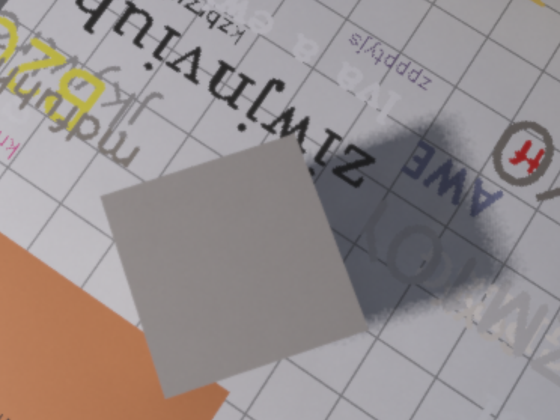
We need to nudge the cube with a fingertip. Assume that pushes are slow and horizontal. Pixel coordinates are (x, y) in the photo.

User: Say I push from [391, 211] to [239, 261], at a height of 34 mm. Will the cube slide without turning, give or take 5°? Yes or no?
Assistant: Yes
